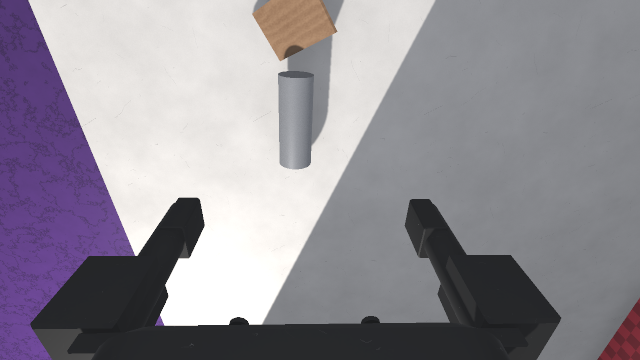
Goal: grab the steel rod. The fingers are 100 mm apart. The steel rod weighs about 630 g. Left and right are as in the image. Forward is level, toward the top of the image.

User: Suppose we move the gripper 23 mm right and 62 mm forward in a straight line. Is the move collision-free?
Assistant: Yes
